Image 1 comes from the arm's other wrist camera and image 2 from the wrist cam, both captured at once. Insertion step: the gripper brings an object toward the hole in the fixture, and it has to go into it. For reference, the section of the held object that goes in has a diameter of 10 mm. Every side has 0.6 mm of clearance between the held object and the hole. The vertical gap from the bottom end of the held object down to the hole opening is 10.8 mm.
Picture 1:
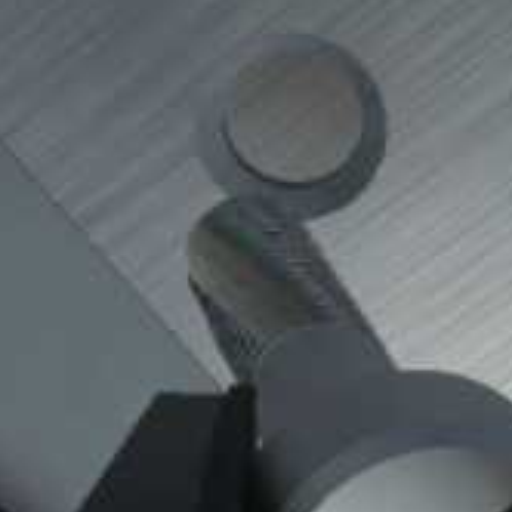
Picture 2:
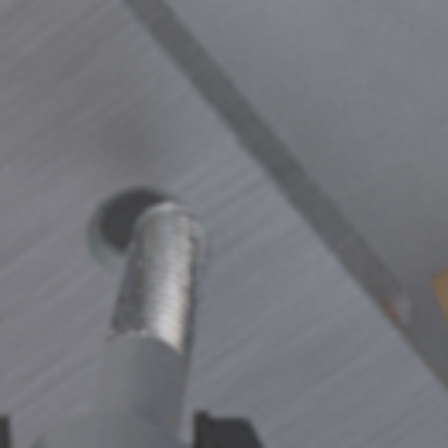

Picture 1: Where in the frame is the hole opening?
(290, 128)
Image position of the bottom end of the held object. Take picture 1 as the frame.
(247, 256)
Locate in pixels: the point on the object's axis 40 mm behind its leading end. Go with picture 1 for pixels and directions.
(373, 486)
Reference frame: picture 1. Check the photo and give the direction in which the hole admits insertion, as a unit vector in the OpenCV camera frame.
[0.01, -0.48, 0.88]
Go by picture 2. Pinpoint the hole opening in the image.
(140, 234)
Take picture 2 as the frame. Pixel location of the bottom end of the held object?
(172, 235)
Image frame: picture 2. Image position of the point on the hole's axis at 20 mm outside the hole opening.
(161, 322)
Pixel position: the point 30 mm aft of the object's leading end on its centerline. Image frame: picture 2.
(140, 387)
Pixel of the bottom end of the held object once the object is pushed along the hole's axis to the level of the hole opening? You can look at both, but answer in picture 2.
(160, 192)
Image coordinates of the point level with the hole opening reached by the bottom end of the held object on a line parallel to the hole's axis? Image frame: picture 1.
(259, 208)
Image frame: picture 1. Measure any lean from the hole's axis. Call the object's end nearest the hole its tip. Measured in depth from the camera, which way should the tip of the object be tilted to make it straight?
Toward the camera
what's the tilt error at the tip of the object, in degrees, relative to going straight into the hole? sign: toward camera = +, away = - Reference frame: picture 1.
-4.7°
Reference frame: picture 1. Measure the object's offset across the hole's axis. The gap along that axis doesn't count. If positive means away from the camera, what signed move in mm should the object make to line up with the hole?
-7 mm
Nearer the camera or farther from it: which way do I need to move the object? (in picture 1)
Nearer the camera.
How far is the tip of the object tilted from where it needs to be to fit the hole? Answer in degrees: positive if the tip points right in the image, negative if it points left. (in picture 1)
-14.8°
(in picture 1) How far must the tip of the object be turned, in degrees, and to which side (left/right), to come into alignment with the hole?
14.8 degrees, right
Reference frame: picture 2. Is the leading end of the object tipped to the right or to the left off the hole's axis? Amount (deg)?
Right, 15.2°
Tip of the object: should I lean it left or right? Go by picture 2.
Left.
